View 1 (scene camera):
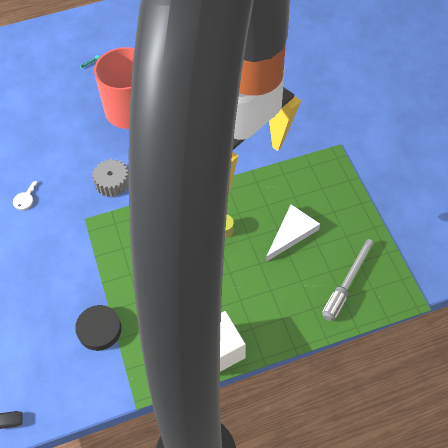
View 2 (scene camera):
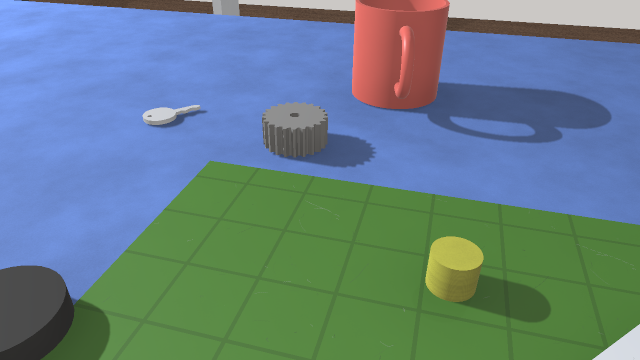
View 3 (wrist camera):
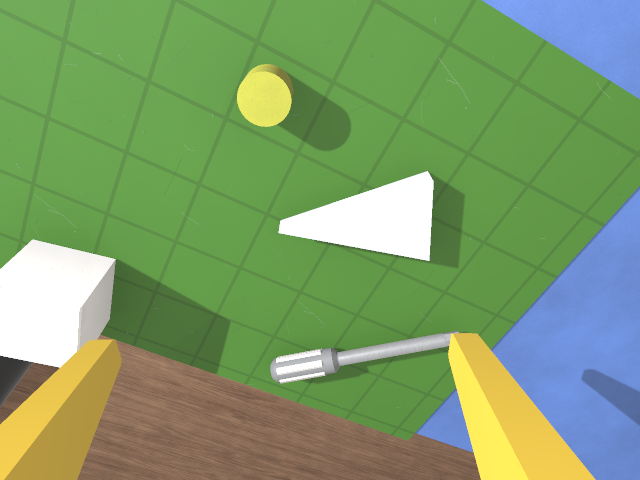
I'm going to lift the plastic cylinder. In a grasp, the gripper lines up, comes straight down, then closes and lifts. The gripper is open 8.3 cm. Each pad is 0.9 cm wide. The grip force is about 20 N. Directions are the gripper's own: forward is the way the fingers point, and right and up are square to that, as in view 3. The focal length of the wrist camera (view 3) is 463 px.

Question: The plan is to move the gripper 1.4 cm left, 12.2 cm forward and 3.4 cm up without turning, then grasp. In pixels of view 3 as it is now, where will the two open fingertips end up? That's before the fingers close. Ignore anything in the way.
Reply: [171, 99] and [359, 95]

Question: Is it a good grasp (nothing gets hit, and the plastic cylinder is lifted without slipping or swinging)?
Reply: No

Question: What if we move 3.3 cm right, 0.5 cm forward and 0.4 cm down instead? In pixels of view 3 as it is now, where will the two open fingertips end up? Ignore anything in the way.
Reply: [252, 345] and [566, 340]

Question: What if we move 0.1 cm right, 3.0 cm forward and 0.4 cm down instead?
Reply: [160, 292] and [426, 287]
